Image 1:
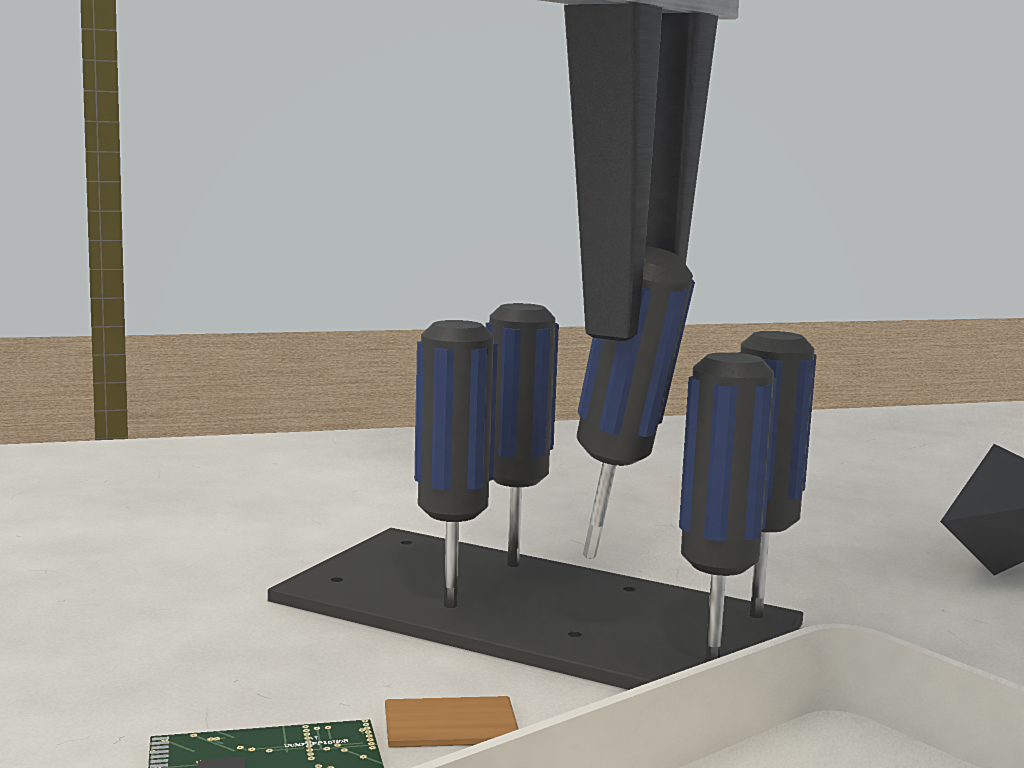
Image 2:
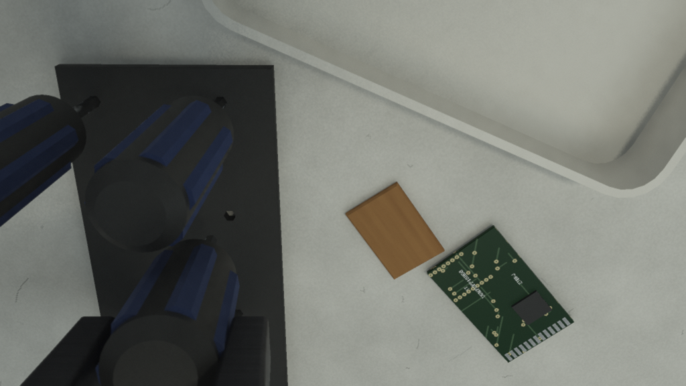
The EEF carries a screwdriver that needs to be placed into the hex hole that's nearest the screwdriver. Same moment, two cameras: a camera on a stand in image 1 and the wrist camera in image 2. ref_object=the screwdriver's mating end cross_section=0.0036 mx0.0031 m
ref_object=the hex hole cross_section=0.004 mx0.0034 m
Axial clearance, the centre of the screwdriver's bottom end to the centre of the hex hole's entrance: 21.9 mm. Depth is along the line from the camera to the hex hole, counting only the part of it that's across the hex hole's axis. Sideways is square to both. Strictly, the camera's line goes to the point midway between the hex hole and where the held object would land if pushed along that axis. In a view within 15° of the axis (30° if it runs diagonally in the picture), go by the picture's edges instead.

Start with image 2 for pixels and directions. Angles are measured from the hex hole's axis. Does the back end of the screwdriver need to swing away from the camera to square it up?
Yes

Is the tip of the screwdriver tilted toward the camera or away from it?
away

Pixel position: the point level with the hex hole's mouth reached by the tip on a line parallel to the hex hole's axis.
(226, 208)

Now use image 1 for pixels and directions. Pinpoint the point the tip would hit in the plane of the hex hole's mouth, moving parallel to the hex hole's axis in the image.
(585, 635)

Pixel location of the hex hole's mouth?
(574, 634)

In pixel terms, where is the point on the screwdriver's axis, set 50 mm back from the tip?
(627, 382)

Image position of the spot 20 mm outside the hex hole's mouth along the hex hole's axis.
(578, 562)

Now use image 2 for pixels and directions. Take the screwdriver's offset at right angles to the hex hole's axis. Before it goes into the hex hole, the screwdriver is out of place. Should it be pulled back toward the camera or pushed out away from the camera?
Pushed out

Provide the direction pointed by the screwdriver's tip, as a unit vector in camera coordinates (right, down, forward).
[-0.10, -0.19, 0.98]

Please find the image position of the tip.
(210, 240)

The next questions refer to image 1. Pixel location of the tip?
(589, 556)

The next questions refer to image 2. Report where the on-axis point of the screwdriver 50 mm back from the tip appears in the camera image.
(185, 303)

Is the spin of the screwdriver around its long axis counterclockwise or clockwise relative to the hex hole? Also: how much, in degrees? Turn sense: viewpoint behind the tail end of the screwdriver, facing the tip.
0 deg

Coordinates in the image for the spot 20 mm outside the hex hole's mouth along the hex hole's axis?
(216, 245)

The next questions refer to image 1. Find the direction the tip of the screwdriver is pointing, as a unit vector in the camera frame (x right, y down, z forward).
[-0.16, 0.90, 0.41]

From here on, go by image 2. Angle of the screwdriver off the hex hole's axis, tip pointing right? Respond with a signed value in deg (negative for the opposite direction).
-1

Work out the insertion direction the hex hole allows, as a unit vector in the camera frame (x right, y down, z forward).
[0.03, -0.39, 0.92]

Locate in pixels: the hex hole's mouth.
(229, 215)
